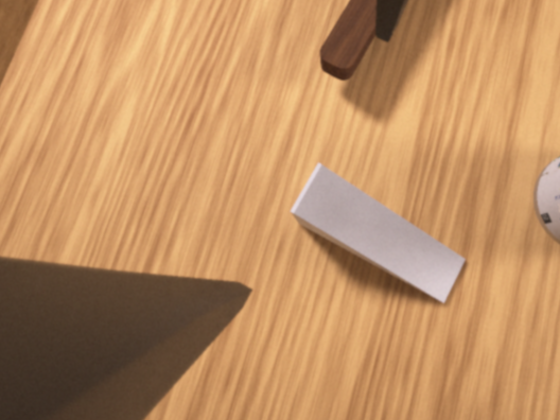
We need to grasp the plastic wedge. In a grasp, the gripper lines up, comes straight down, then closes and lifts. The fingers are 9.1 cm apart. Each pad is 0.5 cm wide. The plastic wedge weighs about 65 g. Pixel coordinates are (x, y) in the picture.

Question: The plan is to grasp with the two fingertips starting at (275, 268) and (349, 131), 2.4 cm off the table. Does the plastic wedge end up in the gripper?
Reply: Yes
